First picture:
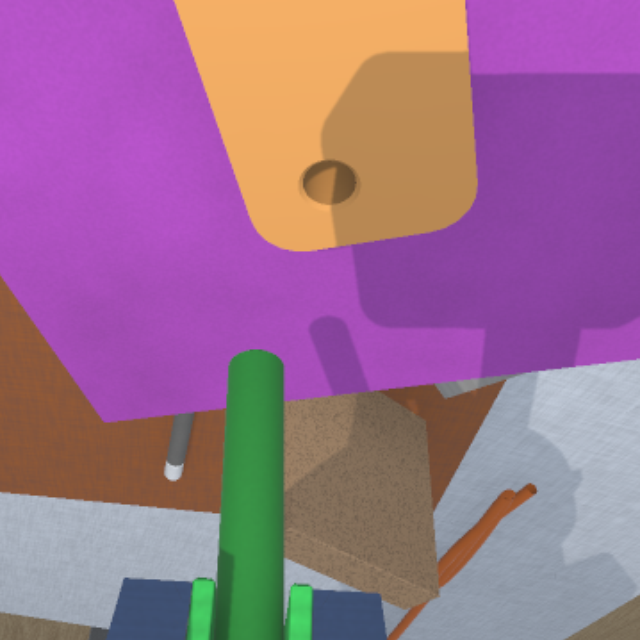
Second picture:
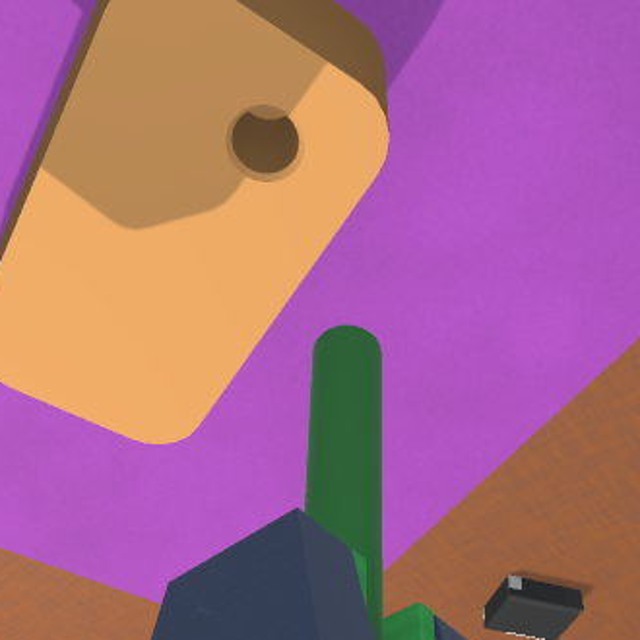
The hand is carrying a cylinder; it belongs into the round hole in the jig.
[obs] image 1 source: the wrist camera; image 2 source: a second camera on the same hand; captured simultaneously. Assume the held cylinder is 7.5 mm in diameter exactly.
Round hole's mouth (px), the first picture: (329, 186)
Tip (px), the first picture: (256, 363)
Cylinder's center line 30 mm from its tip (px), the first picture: (250, 569)
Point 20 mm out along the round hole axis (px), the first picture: (328, 277)
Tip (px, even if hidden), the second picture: (347, 349)
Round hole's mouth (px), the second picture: (265, 144)
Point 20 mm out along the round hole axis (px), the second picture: (259, 248)
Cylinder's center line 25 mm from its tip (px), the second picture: (343, 520)
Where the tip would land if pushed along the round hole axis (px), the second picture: (344, 173)
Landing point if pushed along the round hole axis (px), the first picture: (269, 207)
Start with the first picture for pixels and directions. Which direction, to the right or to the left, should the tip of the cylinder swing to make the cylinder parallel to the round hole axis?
Right
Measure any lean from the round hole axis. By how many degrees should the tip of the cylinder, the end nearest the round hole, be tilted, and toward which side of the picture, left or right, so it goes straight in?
2° to the right
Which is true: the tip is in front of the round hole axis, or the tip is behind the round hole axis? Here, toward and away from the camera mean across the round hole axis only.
Behind
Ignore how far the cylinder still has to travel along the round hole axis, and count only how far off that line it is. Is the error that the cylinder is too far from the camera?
Yes
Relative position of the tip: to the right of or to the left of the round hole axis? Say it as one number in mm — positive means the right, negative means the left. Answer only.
-9
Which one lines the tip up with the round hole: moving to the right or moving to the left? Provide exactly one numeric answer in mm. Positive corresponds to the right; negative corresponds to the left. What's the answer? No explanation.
9
